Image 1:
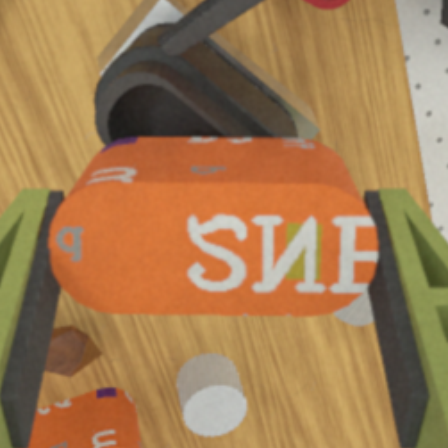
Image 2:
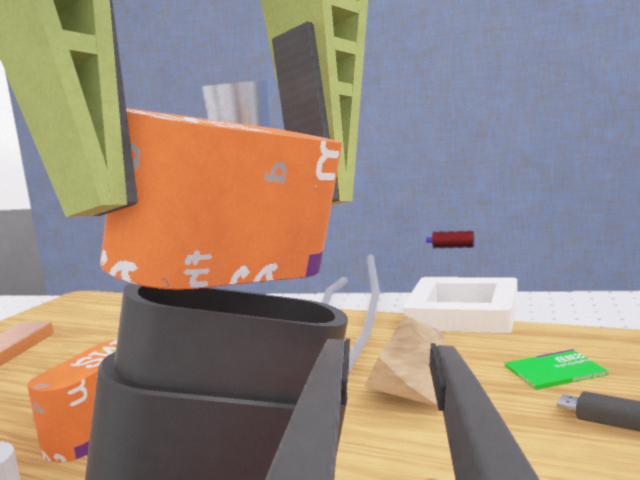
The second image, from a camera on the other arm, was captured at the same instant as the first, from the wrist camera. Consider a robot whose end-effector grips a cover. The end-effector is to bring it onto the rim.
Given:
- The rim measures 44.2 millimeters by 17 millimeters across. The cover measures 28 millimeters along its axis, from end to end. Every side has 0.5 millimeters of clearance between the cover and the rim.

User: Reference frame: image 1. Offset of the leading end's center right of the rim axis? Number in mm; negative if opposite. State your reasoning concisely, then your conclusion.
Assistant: Leading end at (217, 193), rim at (199, 166)
Gap along the axis ≈ 6.4 mm
Pushed straight on, it lands at (218, 182)
Its miss has a component of 20.3 px right
Scale that way ≈ 5.4 px/mm
Offset = 20.3 / 5.4 = 3.8 mm
=> 3.8

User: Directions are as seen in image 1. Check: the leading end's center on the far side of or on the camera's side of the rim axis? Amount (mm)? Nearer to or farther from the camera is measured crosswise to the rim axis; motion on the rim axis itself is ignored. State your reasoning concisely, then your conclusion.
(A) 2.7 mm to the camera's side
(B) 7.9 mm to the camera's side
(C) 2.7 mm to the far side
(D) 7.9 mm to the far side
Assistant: Image 1: leading end at (217, 193), rim at (199, 166)
Image 2: leading end at (219, 267), rim at (238, 302)
Let g be the gap along the axis, d the offset away from image 1's camera, and s the offset to the right in image 1
s ≈ 3.8 mm
In image 1 it looks 4.2 mm out along the axis: 0.27 g + 0.96 d - 0.04 s = 4.2
In image 2 it looks 6.1 mm out along the axis: 0.96 g + 0.23 d - 0.17 s = 6.1
Solving: g = 6.4 mm, d = 2.7 mm
=> C

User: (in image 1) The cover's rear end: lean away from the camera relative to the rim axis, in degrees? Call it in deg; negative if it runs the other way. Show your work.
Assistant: Leading end at (217, 193)
20 mm back along its center line: (213, 232)
If it were straight, that would be at (213, 232)
The difference has a component of 0.0 px away from the camera
At about 6.12 px/mm, that's 0.0 / 6.12 = 0.0 mm
Its rear end leans asin(0.0 / 20) = 0° that way
=> 0

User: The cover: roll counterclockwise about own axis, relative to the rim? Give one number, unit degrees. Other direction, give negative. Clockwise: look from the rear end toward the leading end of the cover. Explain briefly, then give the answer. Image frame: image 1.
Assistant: Across its leading end, its midline runs from (84, 192) to (351, 194)
Matched to the rim, that would run from (112, 109) to (317, 274)
So it's rolled about 40° counterclockwise
=> 40

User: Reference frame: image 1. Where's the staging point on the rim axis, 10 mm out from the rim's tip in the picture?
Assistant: (196, 181)

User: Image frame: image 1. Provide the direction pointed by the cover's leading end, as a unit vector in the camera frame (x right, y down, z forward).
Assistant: [0.03, -0.24, 0.97]

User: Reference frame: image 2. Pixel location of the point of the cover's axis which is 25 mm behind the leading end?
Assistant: (238, 140)

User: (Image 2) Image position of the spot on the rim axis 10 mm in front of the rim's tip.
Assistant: (246, 253)

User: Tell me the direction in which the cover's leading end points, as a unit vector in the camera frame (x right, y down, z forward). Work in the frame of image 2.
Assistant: [-0.17, 0.97, 0.18]

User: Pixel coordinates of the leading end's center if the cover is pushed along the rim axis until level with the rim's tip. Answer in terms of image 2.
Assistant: (214, 299)

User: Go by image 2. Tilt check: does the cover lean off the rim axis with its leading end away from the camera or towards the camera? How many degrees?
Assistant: 0°
